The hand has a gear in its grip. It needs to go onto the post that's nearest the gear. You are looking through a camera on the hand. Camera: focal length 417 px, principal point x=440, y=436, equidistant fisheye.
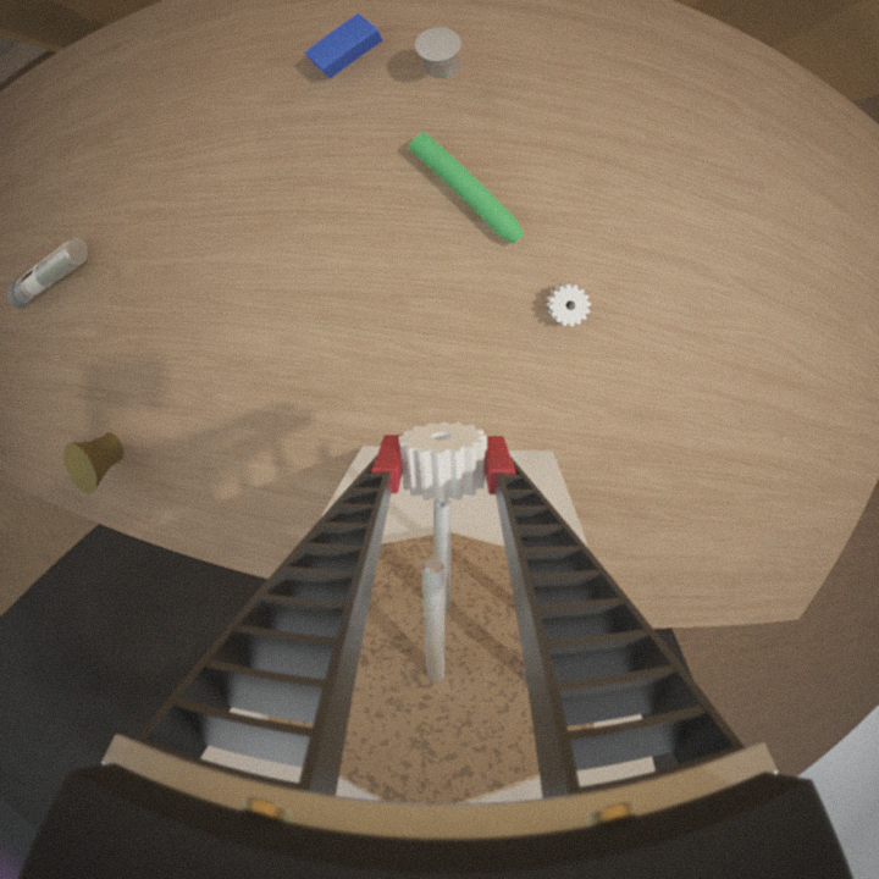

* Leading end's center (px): x=444, y=481
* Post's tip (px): x=442, y=500
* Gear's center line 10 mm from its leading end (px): x=443, y=453
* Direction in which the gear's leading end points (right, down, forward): [0.05, 0.93, 0.36]
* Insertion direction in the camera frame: [0.00, 0.92, 0.38]
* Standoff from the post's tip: 7.2 mm
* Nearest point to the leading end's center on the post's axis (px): x=442, y=481
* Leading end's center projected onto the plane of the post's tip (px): x=444, y=499
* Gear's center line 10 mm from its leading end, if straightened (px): x=444, y=454
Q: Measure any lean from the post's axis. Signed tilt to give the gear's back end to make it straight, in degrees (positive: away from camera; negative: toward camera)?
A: -2°
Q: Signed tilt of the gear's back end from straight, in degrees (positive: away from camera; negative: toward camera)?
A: +2°
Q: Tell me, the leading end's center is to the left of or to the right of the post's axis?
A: Right
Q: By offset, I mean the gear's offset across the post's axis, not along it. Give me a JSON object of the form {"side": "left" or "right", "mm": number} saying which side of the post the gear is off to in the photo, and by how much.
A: {"side": "right", "mm": 0.8}
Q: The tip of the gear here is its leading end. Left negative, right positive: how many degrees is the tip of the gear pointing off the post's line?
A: 2°
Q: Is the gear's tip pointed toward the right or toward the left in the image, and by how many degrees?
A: Toward the right, 2°
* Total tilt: 3°
